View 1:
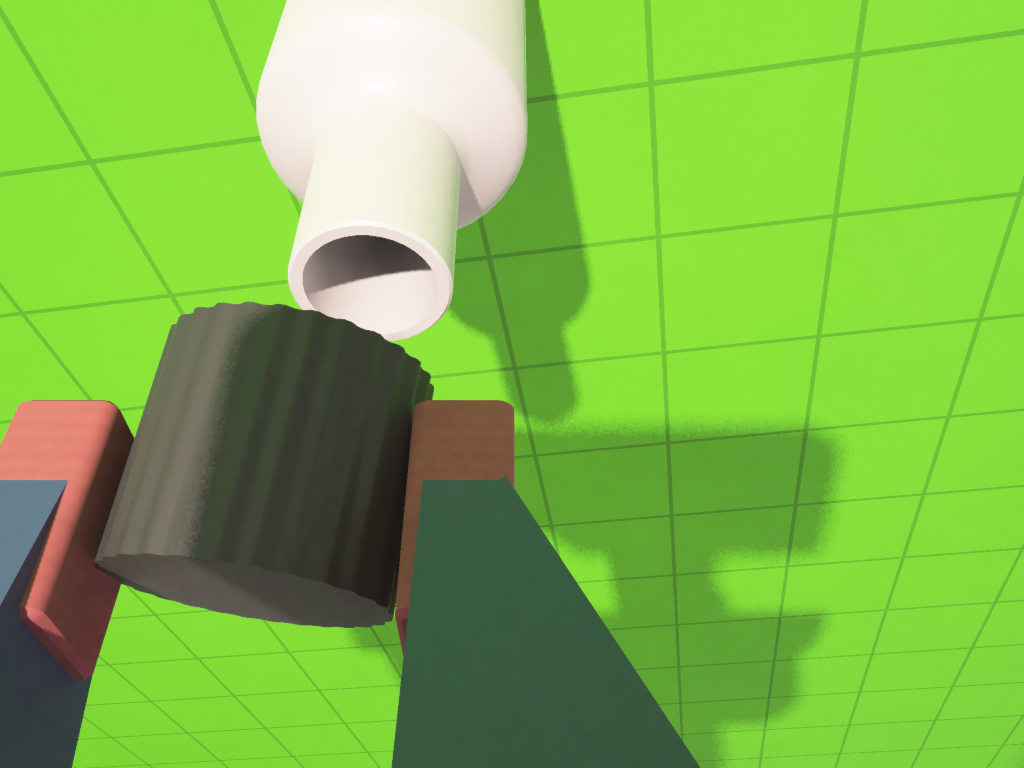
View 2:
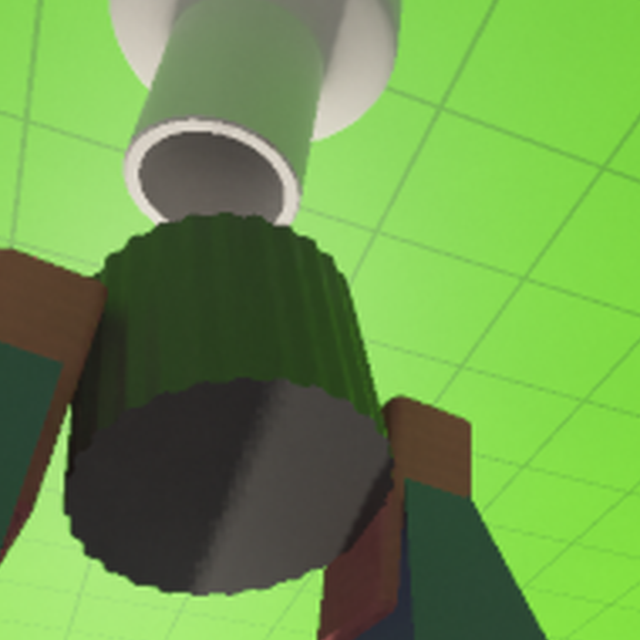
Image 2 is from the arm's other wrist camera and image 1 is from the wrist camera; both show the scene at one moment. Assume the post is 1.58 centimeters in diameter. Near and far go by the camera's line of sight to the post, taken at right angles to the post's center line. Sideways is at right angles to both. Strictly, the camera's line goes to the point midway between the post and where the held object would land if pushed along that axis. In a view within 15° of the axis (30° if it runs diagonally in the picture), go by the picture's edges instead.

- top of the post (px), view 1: [370, 287]
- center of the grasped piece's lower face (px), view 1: [304, 369]
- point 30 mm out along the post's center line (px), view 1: [329, 563]
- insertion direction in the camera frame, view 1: [0.00, -0.76, 0.66]
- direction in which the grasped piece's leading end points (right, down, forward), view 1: [0.13, -0.90, 0.42]
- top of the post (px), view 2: [212, 188]
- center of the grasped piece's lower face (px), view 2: [222, 323]
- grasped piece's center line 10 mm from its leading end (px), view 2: [229, 405]
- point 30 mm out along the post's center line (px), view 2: [133, 476]
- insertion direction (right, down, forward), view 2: [0.00, -0.76, 0.66]
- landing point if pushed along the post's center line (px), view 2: [245, 221]
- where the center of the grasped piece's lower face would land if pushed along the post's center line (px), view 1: [324, 270]
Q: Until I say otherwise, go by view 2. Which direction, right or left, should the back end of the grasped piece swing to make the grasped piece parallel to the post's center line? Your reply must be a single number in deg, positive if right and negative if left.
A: -10
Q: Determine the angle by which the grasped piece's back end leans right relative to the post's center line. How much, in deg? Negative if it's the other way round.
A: 10
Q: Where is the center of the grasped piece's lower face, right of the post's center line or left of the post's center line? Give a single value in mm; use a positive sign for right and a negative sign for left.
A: 3.6
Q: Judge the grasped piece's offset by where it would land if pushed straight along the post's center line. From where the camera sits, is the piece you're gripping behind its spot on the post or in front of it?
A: Behind
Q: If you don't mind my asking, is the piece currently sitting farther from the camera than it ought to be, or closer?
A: farther
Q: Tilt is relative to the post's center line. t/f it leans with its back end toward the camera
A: true
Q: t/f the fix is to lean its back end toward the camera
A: false
